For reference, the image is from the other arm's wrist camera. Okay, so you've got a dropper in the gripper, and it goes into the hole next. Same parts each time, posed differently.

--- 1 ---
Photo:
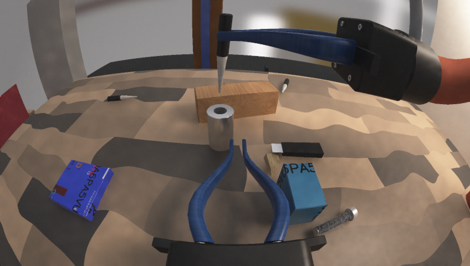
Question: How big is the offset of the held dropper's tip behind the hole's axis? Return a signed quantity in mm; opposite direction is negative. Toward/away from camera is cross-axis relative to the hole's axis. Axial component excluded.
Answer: 2.1
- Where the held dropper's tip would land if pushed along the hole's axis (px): [219, 109]
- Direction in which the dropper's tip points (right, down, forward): [-0.12, 0.71, 0.69]

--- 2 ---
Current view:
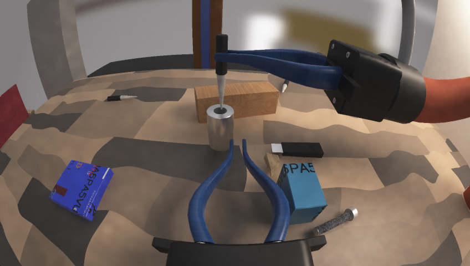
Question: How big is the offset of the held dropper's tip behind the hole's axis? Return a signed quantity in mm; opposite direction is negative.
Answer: 2.4
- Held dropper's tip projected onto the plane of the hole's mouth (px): [221, 109]
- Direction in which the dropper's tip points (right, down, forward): [-0.05, 0.78, 0.62]

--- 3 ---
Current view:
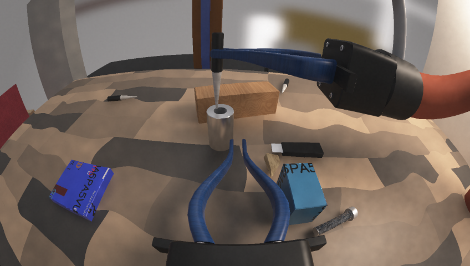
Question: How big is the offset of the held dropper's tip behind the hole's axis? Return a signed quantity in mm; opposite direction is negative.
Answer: 0.7
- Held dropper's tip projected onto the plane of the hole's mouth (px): [216, 110]
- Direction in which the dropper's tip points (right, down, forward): [-0.06, 0.84, 0.54]

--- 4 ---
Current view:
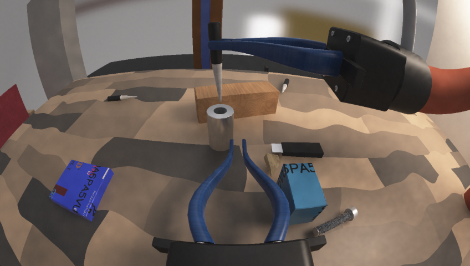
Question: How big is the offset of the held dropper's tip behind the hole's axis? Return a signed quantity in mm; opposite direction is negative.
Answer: -2.1
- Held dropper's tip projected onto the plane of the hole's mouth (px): [220, 111]
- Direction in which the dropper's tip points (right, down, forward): [0.03, 0.80, 0.61]

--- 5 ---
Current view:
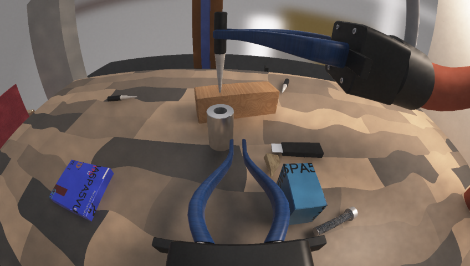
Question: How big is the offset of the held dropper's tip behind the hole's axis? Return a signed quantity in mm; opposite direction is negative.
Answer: 0.0
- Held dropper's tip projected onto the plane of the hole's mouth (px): [220, 110]
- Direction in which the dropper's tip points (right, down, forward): [-0.05, 0.78, 0.62]

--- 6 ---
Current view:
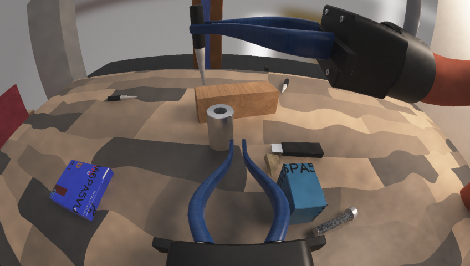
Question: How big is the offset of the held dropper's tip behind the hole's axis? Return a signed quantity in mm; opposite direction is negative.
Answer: 4.0
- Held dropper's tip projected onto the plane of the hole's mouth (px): [205, 109]
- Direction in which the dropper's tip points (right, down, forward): [-0.02, 0.69, 0.73]
